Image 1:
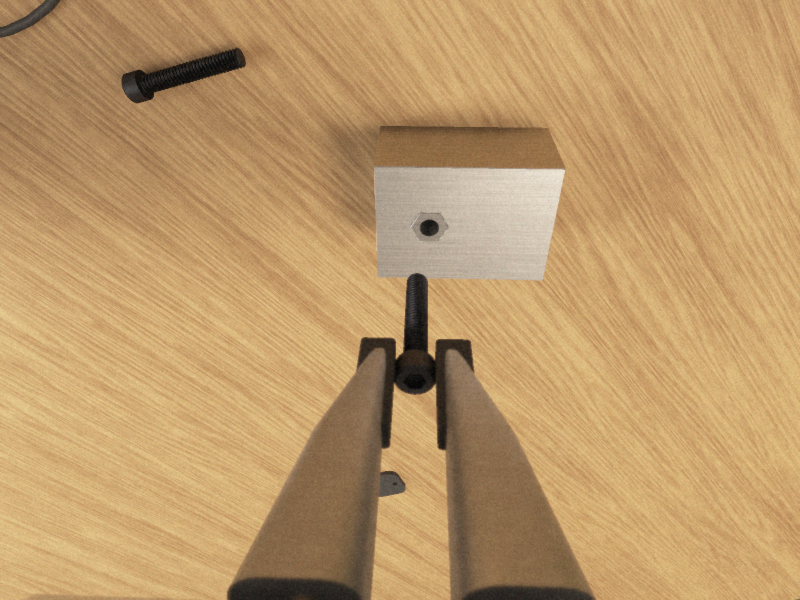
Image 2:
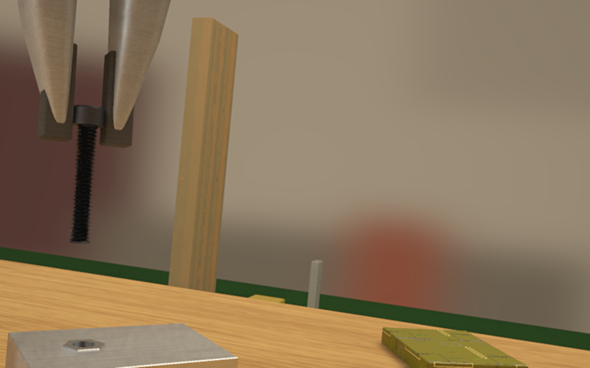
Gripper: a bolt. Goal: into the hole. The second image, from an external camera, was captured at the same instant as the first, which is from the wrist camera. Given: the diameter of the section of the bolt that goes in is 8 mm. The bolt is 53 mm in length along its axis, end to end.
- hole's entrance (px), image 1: [429, 227]
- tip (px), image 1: [417, 281]
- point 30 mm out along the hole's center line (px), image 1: [429, 269]
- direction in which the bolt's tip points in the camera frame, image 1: [0.04, -0.59, 0.81]
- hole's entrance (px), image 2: [83, 344]
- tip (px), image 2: [79, 243]
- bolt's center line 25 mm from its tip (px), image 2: [83, 178]
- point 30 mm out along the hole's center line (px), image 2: [90, 267]
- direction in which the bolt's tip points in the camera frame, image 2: [-0.06, 1.00, -0.04]
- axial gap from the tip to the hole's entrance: 39.0 mm
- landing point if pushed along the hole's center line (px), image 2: [70, 344]
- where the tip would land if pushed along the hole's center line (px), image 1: [418, 225]
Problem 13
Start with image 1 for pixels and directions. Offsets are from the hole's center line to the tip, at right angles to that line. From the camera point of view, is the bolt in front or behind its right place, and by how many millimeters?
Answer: In front, 1.3 mm
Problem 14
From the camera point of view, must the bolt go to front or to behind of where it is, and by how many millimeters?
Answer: To behind, 1.3 mm
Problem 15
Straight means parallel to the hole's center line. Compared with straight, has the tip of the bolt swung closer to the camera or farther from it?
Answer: farther
